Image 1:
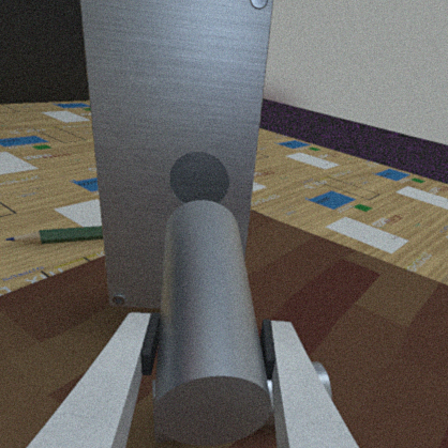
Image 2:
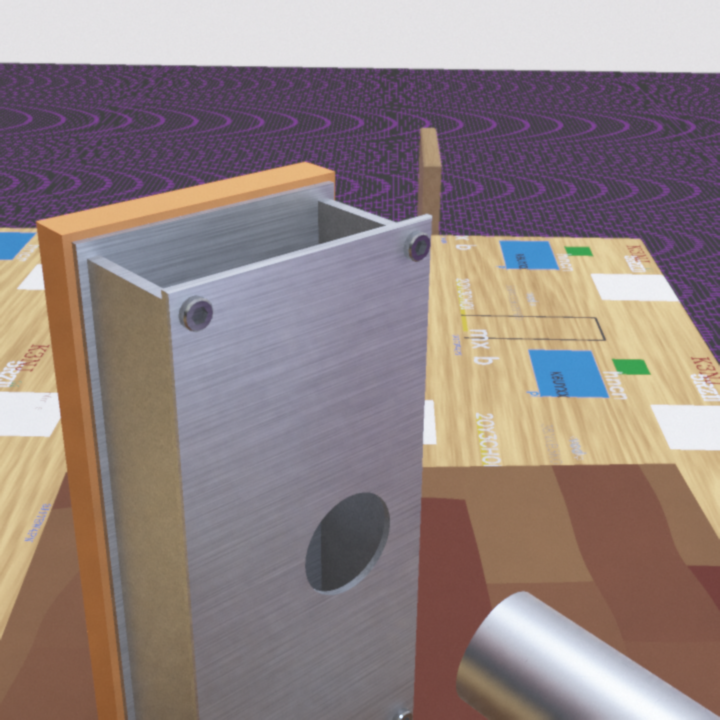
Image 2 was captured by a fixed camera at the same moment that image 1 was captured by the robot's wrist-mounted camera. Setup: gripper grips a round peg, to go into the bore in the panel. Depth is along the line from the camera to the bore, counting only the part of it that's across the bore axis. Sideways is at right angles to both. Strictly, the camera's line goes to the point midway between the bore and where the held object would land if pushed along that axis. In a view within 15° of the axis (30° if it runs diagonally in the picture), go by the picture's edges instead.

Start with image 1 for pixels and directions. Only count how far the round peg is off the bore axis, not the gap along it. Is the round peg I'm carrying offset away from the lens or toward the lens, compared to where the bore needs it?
It's offset away from the lens.
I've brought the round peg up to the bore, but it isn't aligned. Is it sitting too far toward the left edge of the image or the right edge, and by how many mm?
The right edge, 3.5 mm
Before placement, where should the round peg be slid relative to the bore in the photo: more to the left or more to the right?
It should be slid more to the left.
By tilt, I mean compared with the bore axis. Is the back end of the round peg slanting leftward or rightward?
It slants rightward.
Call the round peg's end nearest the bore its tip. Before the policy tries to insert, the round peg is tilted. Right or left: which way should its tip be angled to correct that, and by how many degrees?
Right, 5 degrees
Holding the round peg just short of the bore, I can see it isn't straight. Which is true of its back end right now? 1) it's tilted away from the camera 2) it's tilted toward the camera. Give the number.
1
